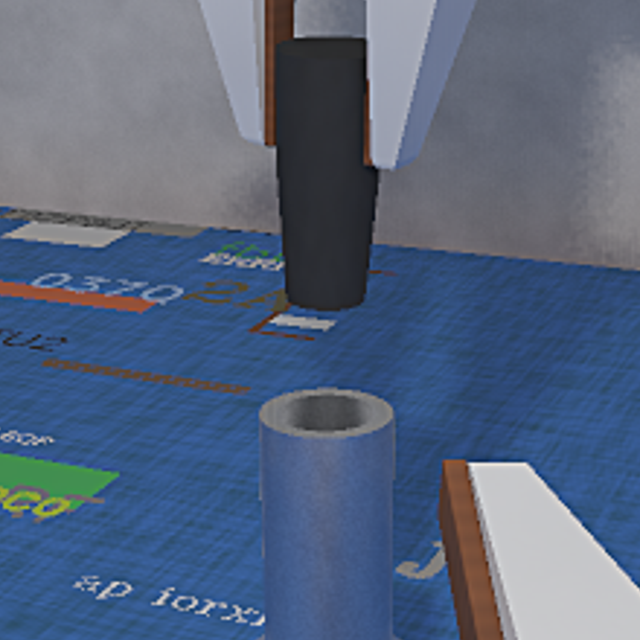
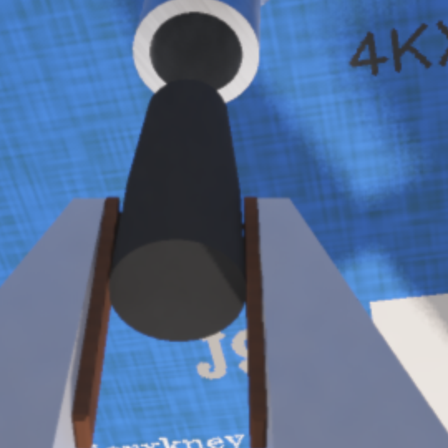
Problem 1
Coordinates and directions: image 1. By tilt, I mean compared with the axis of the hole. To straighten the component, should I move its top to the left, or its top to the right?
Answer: Top to the left
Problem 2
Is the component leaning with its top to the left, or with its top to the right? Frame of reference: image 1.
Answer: Top to the right
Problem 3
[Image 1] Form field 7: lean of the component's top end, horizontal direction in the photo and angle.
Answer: Right, 1.7°
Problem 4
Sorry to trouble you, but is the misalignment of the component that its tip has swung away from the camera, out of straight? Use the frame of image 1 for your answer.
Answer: Yes
